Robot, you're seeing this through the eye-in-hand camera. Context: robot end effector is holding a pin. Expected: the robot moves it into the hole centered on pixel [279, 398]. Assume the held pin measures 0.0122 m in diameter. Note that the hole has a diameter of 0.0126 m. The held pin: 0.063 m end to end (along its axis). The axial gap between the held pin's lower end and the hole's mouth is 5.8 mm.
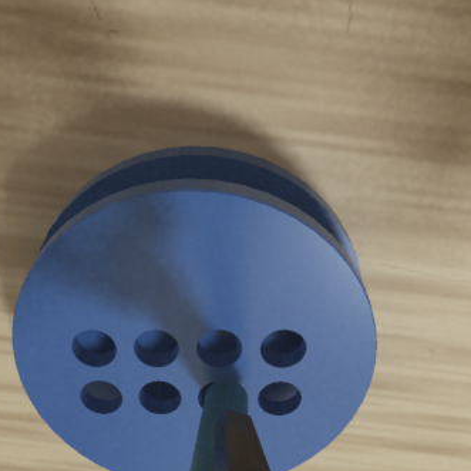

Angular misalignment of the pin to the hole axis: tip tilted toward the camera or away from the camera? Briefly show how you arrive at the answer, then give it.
If it were straight, the pin would be seen about 39° from end-on
It's seen about 19° from end-on
Its tail end leans 39 - 19 = 20° toward the camera, so its tip points away from the camera
Answer: away
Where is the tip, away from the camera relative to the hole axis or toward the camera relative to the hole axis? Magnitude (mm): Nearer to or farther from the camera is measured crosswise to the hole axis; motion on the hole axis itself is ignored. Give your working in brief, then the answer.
Tip at (226, 400), hole at (279, 398)
Gap along the axis ≈ 5.8 mm
Pushed straight in, it lands at (226, 387)
Its miss has a component of 13.3 px toward the camera
Scale that way ≈ 2.72 px/mm
Offset = 13.3 / 2.72 = 4.9 mm
Answer: toward, 4.9 mm
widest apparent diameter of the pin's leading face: 43 px
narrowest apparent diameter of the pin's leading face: 41 px
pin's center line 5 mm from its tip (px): (226, 406)
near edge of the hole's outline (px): (279, 381)
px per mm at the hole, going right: 3.5
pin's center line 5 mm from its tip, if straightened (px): (226, 411)
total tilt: 20°
